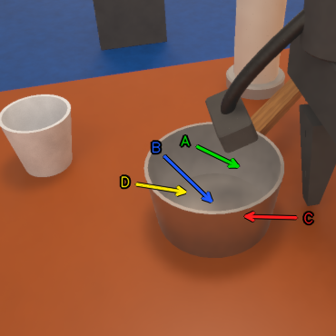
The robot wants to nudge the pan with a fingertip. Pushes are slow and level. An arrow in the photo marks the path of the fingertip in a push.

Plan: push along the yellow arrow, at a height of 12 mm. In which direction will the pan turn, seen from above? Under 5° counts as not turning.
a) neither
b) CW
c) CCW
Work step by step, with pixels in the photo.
The push goes from (136, 184) to (184, 191).
In the photo, it goes mostly right.
The center of mass is at (219, 188). Projected to the push's height, it's at (219, 198).
The push's line passes through the center of mass.
Pushing right, through the center of mass, slides it with almost no turn.
Answer: a
